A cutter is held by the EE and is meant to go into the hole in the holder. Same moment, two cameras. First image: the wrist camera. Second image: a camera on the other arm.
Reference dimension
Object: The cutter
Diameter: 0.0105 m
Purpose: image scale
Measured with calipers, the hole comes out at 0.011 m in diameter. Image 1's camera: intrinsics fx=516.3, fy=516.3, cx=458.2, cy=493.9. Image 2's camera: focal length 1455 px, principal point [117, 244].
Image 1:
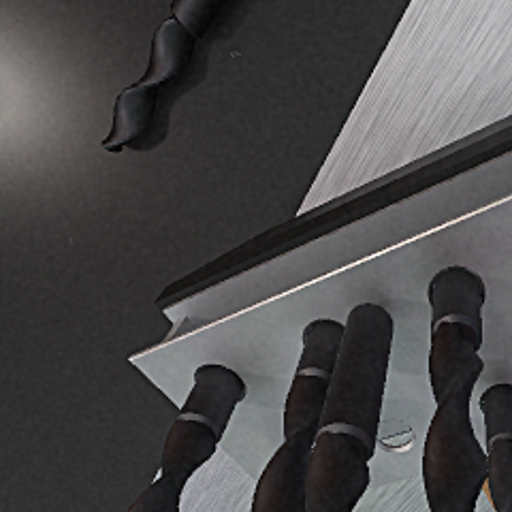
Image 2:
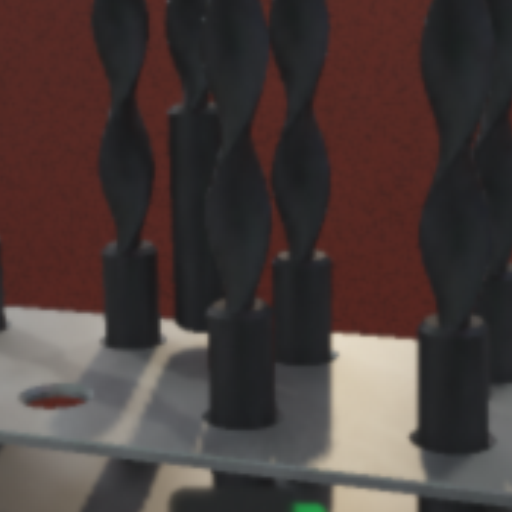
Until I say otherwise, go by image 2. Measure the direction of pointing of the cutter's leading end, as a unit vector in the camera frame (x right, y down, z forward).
[0.04, 0.97, 0.22]

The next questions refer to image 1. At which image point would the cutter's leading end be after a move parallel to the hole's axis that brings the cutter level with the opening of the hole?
[372, 315]

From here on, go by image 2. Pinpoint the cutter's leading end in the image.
[203, 326]

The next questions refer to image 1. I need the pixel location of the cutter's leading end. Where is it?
[371, 322]

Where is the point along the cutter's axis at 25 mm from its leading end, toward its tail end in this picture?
[356, 391]

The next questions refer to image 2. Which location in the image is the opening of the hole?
[55, 395]

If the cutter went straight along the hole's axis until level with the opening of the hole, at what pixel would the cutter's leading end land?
[203, 341]

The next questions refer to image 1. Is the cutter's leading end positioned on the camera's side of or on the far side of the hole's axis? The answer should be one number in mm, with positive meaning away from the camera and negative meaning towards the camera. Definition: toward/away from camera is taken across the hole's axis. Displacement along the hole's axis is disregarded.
-36.8

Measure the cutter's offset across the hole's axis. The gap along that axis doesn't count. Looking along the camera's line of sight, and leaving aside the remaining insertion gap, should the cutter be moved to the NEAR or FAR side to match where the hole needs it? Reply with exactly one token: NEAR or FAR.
FAR

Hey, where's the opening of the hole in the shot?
[393, 436]

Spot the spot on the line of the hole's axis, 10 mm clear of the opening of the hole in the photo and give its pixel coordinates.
[390, 461]

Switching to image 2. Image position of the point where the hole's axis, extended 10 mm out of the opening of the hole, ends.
[52, 339]

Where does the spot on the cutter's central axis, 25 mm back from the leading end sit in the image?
[199, 194]

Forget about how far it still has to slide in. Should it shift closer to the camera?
Yes
